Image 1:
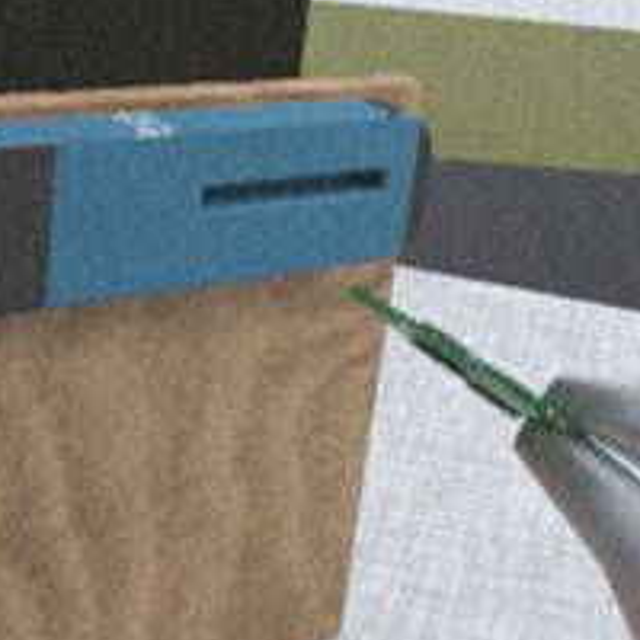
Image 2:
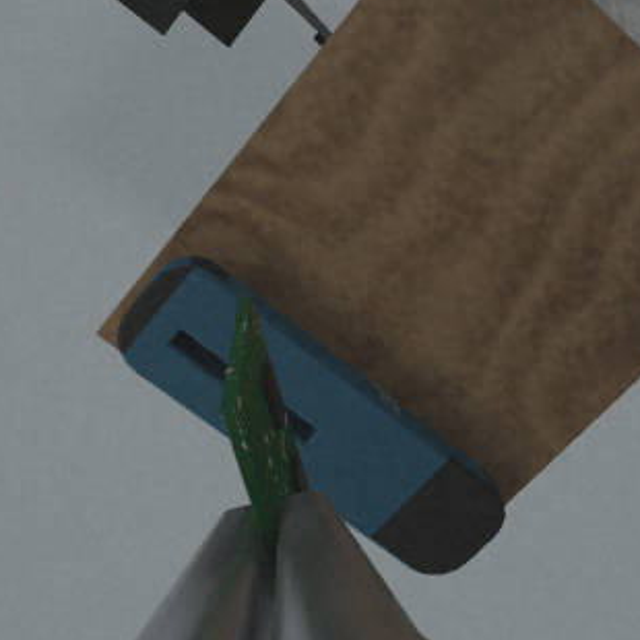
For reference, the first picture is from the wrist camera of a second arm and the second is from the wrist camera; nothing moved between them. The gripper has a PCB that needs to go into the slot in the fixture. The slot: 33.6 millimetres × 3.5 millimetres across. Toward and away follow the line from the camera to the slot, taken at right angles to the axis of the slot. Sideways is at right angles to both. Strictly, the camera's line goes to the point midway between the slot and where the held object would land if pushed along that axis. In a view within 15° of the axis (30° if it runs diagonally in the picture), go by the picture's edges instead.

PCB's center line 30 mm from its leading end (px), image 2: [274, 532]
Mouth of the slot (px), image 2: [245, 388]
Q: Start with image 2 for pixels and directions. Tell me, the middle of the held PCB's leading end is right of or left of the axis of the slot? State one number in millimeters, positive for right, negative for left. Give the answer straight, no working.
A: 5.0
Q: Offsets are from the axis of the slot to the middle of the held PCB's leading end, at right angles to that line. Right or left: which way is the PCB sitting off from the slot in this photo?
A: right
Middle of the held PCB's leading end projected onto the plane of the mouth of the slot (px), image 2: [275, 326]
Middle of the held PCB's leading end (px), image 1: [413, 336]
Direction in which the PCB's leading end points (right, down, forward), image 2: [0.01, -0.26, 0.97]
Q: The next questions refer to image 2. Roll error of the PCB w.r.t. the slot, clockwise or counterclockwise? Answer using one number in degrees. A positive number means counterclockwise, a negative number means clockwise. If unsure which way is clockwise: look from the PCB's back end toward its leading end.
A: -35
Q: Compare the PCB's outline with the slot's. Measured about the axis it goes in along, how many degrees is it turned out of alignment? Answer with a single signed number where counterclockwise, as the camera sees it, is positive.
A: -35 degrees
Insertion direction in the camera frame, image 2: [0.01, -0.26, 0.97]
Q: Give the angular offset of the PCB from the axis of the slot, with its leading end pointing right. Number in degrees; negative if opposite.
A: 0
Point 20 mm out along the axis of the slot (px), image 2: [239, 446]
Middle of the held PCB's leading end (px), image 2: [275, 392]
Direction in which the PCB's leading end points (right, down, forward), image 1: [-0.57, -0.34, 0.75]
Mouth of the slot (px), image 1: [298, 190]
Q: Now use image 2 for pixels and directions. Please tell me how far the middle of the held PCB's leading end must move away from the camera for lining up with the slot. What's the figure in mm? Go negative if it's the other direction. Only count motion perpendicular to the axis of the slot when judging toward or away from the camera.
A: 13.2
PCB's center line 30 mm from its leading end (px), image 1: [565, 429]
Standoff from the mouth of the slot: 25.9 mm
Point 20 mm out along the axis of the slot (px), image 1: [381, 234]
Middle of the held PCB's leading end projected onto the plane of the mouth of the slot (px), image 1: [307, 271]
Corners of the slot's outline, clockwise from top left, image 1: [204, 188], [387, 170], [384, 191], [202, 211]
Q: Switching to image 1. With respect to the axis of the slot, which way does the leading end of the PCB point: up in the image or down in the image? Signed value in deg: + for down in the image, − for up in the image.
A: 0
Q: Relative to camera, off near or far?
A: Far
